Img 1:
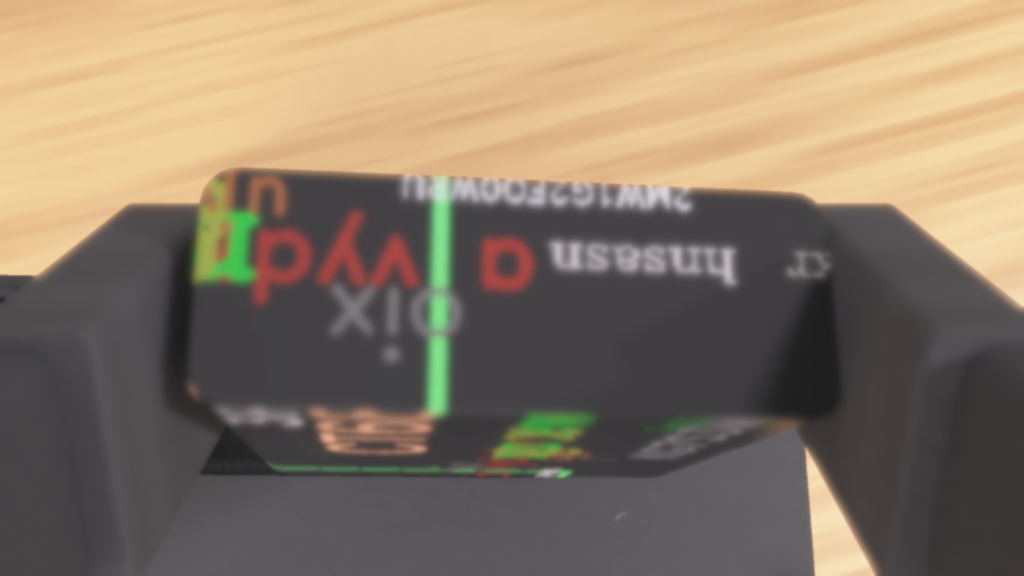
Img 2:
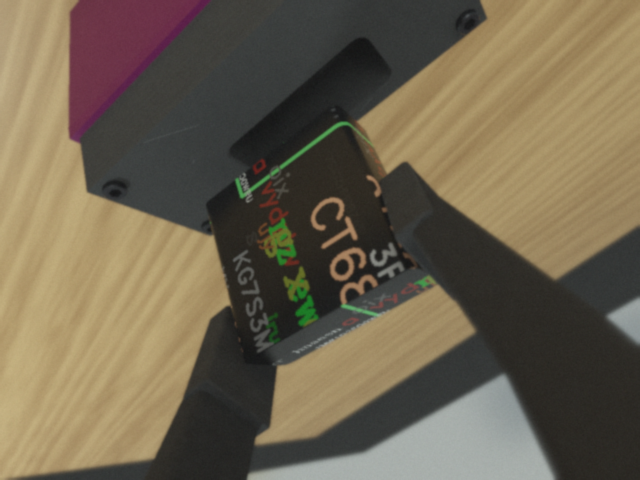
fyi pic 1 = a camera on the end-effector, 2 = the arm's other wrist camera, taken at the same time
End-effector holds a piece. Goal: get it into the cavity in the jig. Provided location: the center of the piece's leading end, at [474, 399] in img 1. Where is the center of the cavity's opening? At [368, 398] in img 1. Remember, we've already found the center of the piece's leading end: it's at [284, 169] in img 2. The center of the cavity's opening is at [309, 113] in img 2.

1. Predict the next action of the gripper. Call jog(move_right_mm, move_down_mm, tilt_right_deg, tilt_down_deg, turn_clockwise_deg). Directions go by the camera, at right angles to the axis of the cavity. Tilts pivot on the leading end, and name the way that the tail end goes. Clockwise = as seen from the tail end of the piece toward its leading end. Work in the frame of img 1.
jog(-14.3, -2.1, -2, 0, 0)

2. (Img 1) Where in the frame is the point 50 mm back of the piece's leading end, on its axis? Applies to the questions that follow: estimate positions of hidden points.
[524, 297]

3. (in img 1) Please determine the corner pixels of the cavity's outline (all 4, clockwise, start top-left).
[179, 320], [558, 327], [560, 477], [165, 474]

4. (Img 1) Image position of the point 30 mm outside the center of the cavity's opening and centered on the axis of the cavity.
[353, 354]

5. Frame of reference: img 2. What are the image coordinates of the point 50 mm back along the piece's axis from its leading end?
[338, 319]

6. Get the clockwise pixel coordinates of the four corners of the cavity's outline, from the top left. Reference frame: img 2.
[224, 152], [362, 31], [395, 74], [267, 177]

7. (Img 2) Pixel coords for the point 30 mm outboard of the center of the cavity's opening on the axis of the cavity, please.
[345, 185]

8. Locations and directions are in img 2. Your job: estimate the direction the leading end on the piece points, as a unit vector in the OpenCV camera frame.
[-0.31, -0.83, 0.47]

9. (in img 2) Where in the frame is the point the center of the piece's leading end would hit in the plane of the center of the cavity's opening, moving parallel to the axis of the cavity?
[271, 138]

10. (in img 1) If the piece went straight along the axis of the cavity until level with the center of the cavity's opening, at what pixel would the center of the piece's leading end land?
[470, 414]

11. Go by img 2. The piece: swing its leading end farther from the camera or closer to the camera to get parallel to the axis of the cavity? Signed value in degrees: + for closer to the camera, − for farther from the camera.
-1

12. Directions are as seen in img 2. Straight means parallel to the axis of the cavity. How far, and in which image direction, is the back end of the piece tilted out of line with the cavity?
2° to the left

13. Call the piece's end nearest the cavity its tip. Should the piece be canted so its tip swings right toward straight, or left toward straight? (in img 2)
Left

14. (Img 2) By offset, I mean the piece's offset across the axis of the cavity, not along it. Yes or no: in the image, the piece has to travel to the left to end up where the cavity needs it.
No
